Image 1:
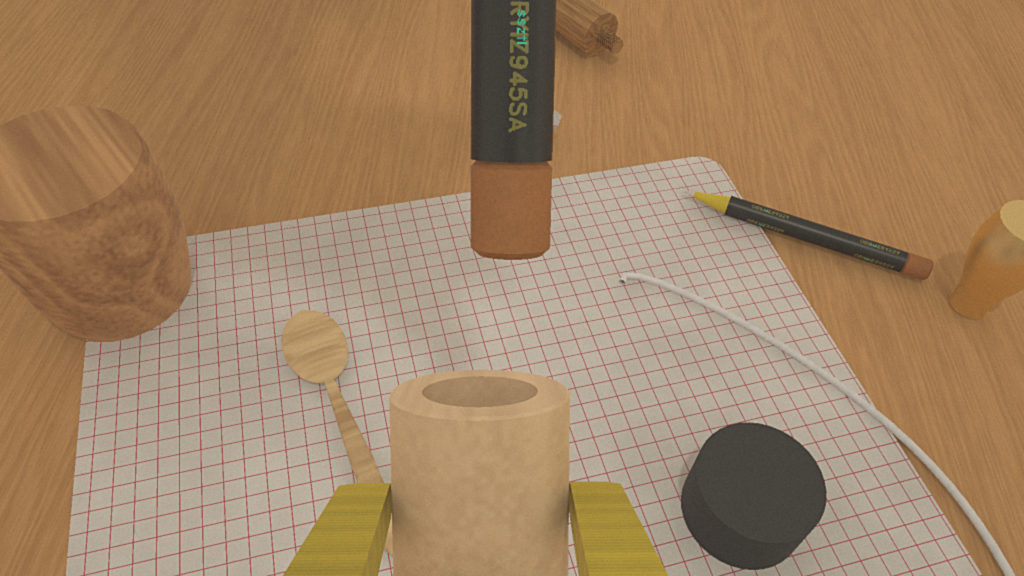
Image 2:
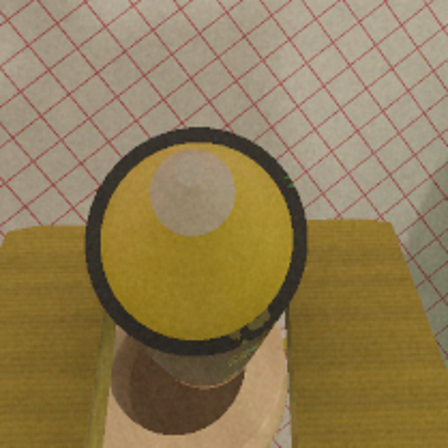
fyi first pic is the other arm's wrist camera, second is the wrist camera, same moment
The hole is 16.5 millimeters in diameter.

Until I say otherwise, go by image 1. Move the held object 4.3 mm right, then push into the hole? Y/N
No. That move goes the wrong way. Swing the held object's tail end 6° farther from the camera, pivoting on its leading end. Move the held object 4.3 mm left. Then guide it straight in.
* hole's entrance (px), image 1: (480, 390)
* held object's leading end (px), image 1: (510, 253)
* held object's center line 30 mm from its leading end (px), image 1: (513, 24)
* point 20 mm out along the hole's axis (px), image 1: (479, 250)
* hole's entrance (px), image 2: (176, 361)
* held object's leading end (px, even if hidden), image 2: (205, 334)
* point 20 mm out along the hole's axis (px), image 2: (163, 340)
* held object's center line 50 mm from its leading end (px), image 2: (202, 306)
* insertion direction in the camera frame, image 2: [-0.01, 0.41, 0.91]
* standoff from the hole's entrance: 19.7 mm
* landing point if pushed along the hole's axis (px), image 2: (214, 356)
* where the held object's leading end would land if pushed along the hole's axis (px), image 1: (510, 393)
